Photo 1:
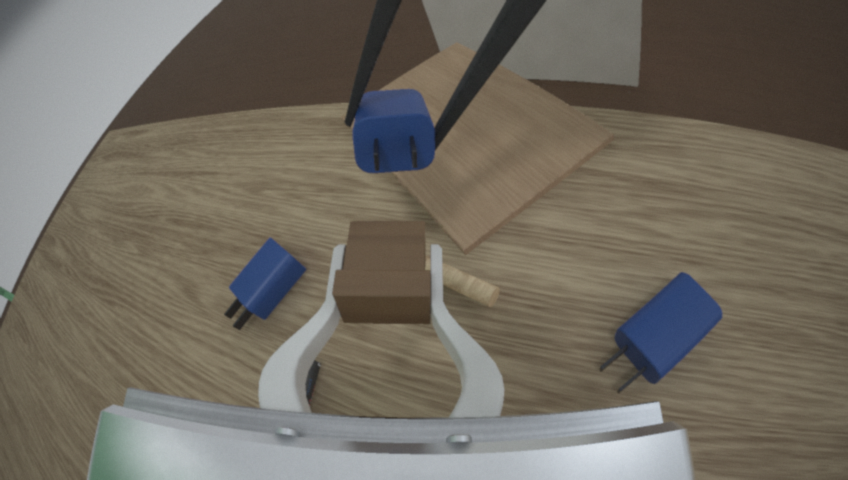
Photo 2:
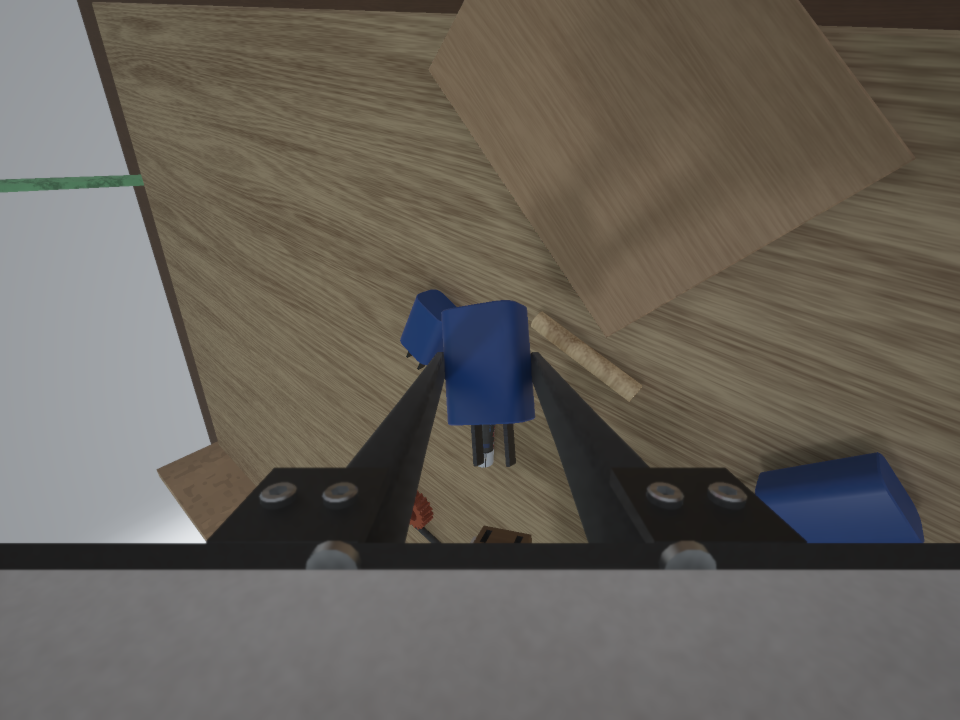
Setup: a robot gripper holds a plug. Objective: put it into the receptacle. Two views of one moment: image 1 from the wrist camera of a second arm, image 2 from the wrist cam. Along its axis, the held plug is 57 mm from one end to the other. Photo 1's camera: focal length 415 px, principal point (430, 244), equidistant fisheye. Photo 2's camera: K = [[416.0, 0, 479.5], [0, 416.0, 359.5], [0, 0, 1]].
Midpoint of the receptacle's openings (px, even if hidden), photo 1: (389, 234)
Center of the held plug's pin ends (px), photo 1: (395, 161)
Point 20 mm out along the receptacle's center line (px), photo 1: (393, 183)
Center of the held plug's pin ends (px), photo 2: (494, 465)
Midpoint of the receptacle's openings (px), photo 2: (501, 539)
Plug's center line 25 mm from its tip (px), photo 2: (490, 396)
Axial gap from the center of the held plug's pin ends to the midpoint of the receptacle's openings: 31.1 mm
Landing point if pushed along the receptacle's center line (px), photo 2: (502, 538)
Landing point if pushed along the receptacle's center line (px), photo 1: (389, 235)

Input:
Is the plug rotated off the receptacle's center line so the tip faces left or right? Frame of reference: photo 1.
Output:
Right

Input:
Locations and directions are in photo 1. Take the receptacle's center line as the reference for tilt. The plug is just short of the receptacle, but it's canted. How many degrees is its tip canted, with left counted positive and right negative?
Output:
-4°

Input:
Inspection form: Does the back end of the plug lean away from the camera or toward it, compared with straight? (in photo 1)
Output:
The back end leans 19° away from the camera.

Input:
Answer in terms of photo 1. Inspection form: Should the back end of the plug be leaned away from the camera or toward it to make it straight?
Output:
The back end should be leaned 19° toward the camera.

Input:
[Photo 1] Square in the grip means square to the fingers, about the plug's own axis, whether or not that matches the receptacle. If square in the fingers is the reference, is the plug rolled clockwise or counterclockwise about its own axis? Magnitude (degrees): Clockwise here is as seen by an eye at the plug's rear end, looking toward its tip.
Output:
25 degrees clockwise

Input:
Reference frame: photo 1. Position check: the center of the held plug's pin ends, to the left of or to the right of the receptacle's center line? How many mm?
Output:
0.1 mm right

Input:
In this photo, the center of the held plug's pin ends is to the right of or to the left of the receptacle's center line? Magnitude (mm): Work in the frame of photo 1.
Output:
0.1 mm right
